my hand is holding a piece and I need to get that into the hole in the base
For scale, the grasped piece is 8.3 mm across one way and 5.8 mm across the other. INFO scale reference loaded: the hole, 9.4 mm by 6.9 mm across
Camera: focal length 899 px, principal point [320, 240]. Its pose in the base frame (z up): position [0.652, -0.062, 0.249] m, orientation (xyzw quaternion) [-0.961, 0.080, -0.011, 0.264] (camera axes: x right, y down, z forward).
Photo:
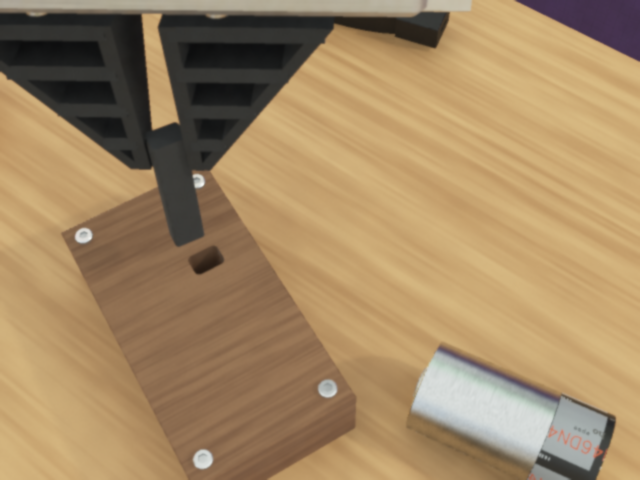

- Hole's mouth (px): [206, 259]
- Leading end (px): [187, 233]
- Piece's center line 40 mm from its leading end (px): [165, 136]
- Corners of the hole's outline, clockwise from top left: [186, 258], [215, 243], [226, 261], [196, 276]
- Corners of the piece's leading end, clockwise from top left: [168, 231], [197, 220], [205, 236], [176, 247]
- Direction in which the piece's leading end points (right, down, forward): [0.00, 0.55, 0.84]
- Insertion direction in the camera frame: [0.02, 0.51, 0.86]
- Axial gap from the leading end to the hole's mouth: 20.3 mm
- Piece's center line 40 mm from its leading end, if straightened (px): [161, 143]
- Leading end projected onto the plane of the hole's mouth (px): [197, 270]
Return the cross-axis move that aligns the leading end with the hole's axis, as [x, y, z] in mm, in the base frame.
[2.8, 3.0, 0.0]
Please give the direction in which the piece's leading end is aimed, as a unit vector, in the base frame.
[-0.03, -0.04, -1.00]
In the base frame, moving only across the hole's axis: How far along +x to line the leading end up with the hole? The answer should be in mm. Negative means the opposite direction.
2.8
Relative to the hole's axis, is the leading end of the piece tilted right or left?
Left
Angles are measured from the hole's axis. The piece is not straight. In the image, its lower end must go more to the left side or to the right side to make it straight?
right
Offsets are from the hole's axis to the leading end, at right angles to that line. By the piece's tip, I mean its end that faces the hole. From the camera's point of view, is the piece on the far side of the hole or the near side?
The near side
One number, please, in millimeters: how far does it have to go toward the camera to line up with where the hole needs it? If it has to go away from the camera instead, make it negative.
-2.6 mm
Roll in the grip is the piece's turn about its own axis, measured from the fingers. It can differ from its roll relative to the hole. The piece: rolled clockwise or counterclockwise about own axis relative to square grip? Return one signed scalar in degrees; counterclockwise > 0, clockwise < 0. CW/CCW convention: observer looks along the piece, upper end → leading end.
29
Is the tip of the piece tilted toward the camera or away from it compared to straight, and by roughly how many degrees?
Toward the camera, 2°
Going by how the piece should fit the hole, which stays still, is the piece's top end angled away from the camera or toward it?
The top end is angled 2 degrees away from the camera.
